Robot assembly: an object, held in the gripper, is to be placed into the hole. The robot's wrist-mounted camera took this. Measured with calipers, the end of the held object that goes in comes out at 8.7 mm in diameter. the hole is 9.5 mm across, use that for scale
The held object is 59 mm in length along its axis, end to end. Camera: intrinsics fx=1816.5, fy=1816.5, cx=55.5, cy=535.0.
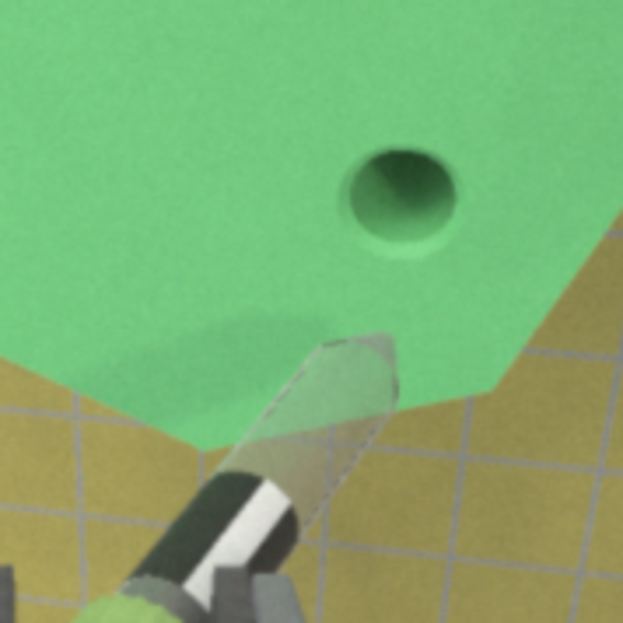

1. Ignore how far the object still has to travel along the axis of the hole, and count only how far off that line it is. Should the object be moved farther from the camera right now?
No
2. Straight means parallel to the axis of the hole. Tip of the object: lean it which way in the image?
Left
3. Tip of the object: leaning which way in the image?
Right
